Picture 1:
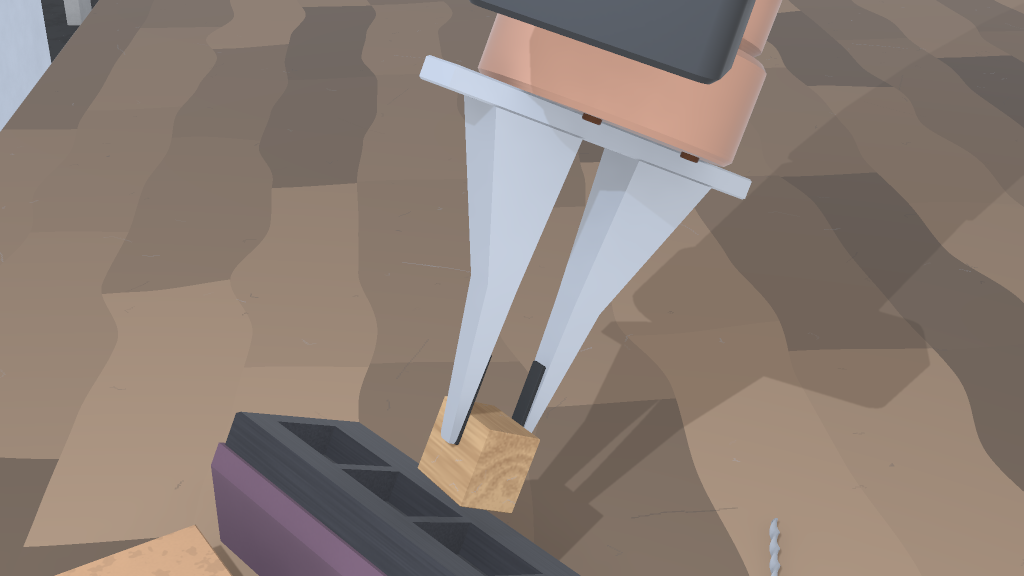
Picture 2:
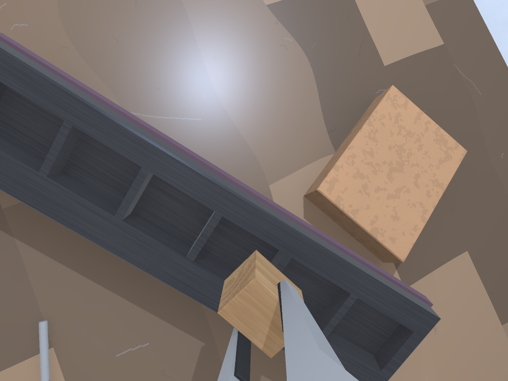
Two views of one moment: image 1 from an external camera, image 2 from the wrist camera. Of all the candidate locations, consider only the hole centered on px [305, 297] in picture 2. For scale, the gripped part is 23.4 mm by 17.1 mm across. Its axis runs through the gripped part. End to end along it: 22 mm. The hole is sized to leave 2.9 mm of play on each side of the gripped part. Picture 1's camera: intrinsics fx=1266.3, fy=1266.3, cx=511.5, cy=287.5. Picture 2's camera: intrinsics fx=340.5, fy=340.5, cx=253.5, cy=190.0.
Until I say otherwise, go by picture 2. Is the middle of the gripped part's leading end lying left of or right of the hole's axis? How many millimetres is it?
left, 16 mm
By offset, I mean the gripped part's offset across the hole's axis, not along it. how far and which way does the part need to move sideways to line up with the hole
16 mm right
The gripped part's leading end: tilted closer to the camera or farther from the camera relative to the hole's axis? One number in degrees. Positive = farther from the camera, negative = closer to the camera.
0
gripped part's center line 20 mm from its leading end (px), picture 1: (490, 423)
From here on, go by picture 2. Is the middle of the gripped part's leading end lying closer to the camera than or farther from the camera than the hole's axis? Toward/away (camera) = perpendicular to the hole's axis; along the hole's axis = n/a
closer
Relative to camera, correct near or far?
Far
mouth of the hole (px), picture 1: (401, 492)
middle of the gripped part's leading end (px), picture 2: (263, 285)
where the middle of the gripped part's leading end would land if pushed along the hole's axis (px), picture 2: (262, 272)
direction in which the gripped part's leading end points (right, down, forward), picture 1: [-0.35, 0.93, 0.12]
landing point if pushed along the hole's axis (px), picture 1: (449, 527)
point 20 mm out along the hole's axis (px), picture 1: (425, 427)
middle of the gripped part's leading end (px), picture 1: (463, 491)
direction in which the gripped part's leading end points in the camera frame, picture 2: [0.02, -0.22, 0.98]
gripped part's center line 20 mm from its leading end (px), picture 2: (263, 316)
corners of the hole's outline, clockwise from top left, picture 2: (291, 257), (351, 293), (319, 335), (261, 301)
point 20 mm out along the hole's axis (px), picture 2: (313, 327)
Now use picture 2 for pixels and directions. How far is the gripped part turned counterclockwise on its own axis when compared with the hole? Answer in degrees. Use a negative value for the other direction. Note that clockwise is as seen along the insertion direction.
-11
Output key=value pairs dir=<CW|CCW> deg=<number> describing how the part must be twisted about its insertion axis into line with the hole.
dir=CCW deg=11
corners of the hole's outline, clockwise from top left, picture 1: (340, 468), (399, 471), (463, 517), (404, 516)
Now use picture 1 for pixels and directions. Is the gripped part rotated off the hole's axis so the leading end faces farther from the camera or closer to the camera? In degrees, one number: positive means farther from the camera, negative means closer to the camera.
0
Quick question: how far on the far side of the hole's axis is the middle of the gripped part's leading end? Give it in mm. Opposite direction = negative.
-14
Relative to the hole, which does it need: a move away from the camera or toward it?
away
